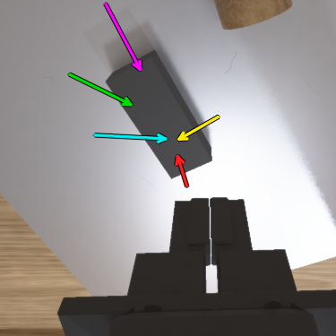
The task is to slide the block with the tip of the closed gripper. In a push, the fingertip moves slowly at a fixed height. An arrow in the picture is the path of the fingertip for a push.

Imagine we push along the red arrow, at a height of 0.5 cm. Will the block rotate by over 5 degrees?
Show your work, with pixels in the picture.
The push goes from (186, 186) to (177, 156).
In the picture, it goes mostly up.
The center of mass is at (163, 117).
The push's line passes through the center of mass.
Pushing up, through the center of mass, slides it with almost no turn.
Answer: No
